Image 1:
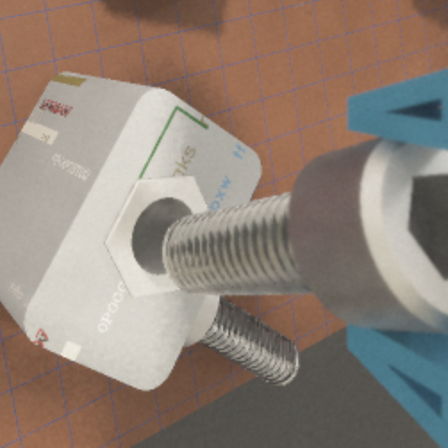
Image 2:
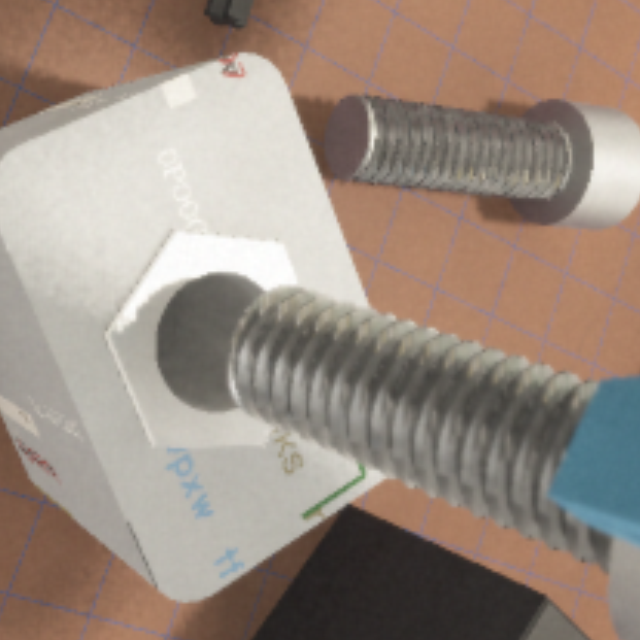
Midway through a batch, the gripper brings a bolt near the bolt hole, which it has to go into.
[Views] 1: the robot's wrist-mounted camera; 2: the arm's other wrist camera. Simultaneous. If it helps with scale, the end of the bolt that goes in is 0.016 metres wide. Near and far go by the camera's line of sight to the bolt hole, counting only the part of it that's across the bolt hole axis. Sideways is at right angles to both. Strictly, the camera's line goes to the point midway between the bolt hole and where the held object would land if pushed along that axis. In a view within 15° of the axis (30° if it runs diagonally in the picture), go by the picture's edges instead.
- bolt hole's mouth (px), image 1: (164, 236)
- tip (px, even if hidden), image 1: (193, 254)
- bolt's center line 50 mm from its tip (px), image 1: (376, 232)
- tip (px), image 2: (271, 349)
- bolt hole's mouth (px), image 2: (220, 341)
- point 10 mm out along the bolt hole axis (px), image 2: (259, 352)
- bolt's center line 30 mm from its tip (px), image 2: (505, 437)
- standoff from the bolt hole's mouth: 12 mm
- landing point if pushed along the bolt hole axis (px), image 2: (223, 336)
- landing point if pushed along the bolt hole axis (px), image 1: (162, 236)

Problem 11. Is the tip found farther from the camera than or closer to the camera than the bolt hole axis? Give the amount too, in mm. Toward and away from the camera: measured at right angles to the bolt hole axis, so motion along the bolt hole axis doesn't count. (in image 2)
0 mm

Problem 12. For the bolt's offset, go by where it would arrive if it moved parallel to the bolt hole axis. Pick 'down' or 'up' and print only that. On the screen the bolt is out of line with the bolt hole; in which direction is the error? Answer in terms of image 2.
up

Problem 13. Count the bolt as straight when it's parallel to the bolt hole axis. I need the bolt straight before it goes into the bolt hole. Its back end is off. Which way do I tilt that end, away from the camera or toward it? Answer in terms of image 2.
Toward the camera.

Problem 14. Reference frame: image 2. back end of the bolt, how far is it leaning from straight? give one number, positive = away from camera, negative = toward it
+22°

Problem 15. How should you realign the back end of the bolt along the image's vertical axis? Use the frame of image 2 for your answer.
Tilt it up

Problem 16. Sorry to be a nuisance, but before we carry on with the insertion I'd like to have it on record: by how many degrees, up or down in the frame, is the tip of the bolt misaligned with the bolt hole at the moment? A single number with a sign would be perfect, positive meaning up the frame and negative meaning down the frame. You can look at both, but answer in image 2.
+4°

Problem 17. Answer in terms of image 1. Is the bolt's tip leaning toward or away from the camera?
It's leaning away from the camera.
